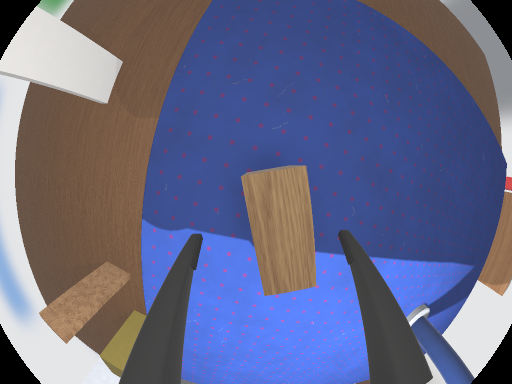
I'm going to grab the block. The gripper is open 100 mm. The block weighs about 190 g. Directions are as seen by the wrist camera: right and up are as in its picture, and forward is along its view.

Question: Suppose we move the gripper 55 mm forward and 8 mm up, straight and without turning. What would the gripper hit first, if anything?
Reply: Nothing

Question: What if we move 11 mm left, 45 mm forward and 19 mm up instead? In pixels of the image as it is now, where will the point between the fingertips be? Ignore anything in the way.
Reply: (256, 204)

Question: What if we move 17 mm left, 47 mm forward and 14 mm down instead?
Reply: (249, 237)

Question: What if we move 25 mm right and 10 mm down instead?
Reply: (306, 248)

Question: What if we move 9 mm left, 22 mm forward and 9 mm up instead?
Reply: (259, 218)

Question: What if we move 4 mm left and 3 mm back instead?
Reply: (266, 237)

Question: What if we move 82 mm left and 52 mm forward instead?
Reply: (187, 221)

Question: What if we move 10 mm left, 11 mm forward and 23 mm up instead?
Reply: (258, 202)

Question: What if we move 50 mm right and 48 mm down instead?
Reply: (331, 288)
